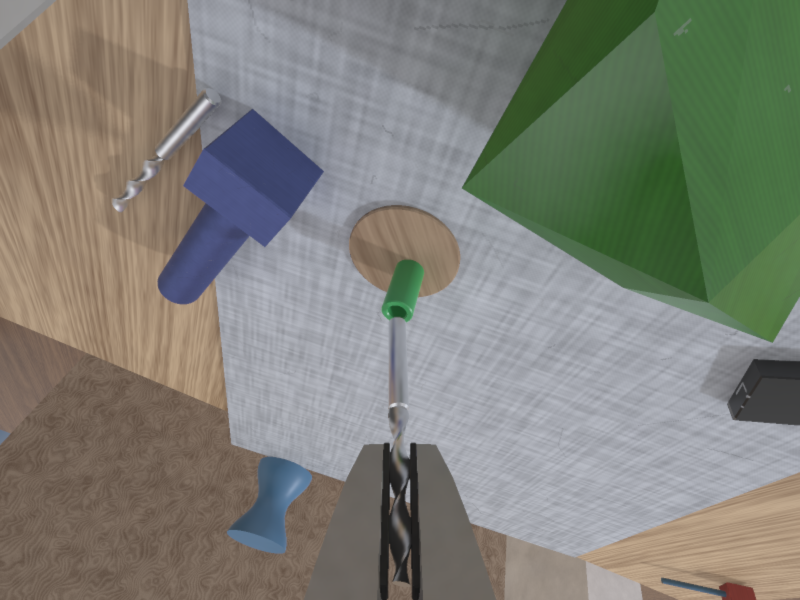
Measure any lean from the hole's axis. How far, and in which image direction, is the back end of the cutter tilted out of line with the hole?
12.9° to the right
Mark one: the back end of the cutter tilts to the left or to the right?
right
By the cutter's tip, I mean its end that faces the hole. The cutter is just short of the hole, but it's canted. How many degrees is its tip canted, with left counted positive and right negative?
+12.9°
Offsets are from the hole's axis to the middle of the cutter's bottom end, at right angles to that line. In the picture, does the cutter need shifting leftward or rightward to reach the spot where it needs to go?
It needs shifting leftward.
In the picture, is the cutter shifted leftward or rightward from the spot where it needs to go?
It's shifted rightward.
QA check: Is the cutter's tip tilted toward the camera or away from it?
The tip is tilted 4.0° away from the camera.
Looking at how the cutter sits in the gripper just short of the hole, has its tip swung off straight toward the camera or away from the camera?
Its tip has swung 4.0° away from the camera.
